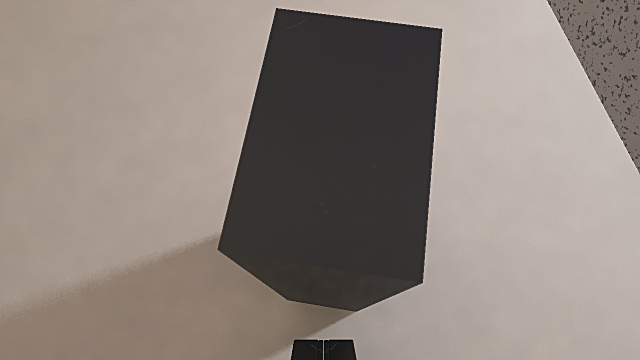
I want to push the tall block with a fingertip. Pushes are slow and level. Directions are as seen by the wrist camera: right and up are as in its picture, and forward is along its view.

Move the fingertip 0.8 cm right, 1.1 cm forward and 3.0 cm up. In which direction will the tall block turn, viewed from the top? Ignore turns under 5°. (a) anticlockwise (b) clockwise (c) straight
a
